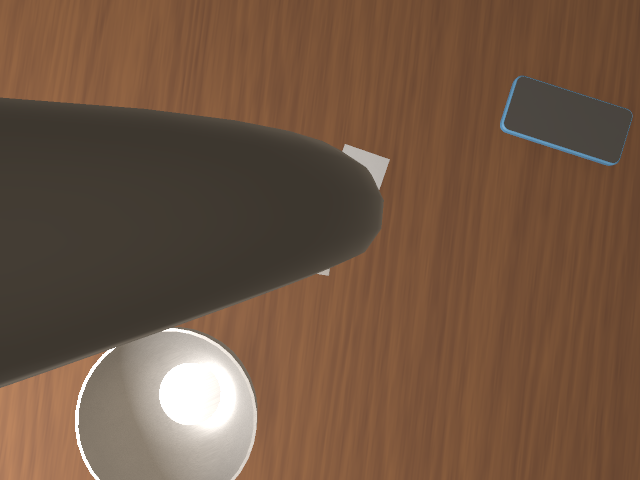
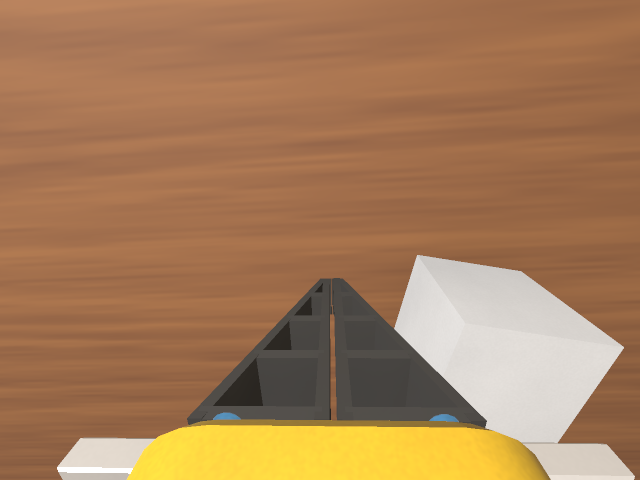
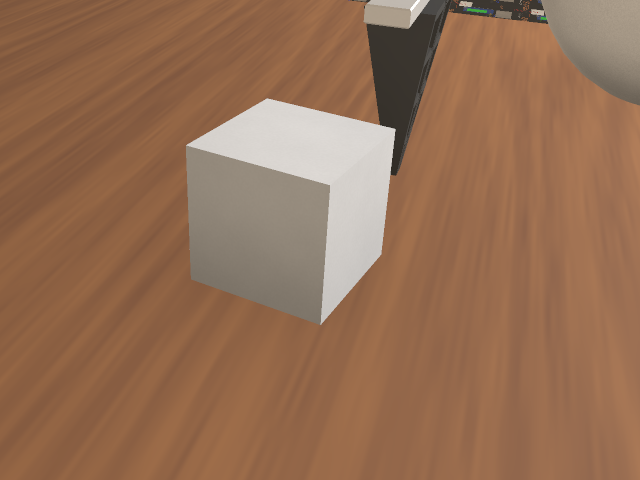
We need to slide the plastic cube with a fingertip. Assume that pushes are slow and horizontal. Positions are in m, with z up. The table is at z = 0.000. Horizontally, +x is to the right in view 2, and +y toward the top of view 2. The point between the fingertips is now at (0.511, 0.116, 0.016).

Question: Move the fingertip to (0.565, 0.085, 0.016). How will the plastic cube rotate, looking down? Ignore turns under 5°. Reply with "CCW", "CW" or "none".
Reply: CCW
